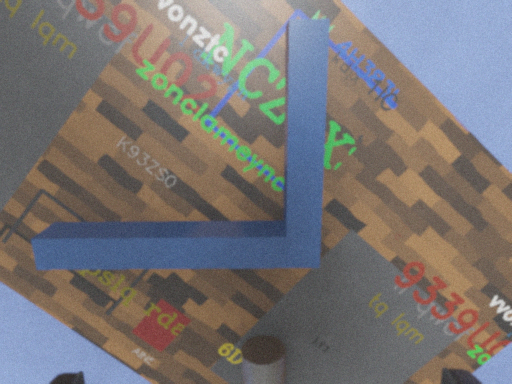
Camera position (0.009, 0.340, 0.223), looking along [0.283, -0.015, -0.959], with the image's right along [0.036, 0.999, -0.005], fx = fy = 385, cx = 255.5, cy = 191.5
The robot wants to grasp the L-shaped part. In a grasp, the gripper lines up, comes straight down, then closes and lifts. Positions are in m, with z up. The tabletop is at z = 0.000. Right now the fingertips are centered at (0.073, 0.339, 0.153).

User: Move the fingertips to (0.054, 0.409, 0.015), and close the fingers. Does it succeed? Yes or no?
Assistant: No

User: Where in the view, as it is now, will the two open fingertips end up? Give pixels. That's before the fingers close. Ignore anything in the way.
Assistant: (313, 159) and (458, 157)

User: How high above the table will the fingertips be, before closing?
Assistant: 0.015 m
